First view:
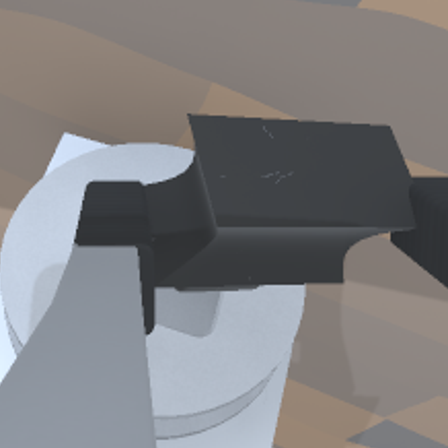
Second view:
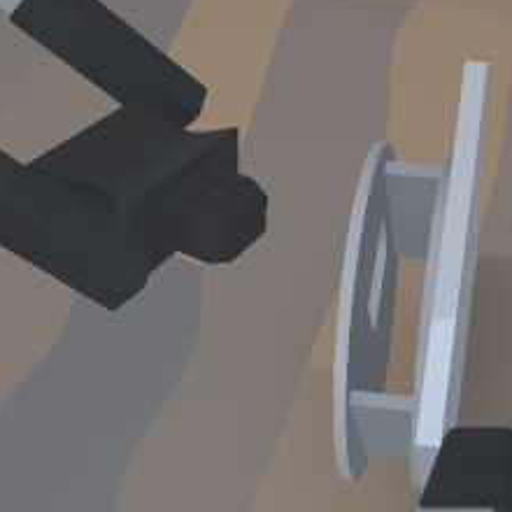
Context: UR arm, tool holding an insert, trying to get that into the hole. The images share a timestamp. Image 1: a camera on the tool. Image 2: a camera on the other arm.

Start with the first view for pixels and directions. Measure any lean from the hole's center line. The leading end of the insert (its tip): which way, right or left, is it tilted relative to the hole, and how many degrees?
Left, 18°
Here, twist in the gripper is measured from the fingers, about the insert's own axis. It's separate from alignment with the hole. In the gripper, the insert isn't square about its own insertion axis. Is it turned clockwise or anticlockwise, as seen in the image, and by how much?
anticlockwise, 10°
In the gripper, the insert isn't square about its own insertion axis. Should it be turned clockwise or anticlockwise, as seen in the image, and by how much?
clockwise, 10°
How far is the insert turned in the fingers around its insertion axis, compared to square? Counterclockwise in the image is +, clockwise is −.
10°
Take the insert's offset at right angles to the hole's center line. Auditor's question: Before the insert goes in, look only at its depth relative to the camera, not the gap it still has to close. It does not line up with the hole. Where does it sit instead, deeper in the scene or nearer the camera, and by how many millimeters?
Nearer the camera, 5.9 mm
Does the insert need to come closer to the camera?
No.
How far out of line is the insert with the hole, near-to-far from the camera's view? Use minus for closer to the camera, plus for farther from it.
-5.9 mm
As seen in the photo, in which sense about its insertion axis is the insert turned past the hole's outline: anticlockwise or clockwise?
anticlockwise
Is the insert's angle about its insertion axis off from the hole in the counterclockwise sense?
Yes.
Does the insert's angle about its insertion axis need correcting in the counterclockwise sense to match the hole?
No.
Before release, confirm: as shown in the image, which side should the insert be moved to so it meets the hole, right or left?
Left
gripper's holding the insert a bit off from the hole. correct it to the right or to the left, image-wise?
to the left
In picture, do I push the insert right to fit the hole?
No
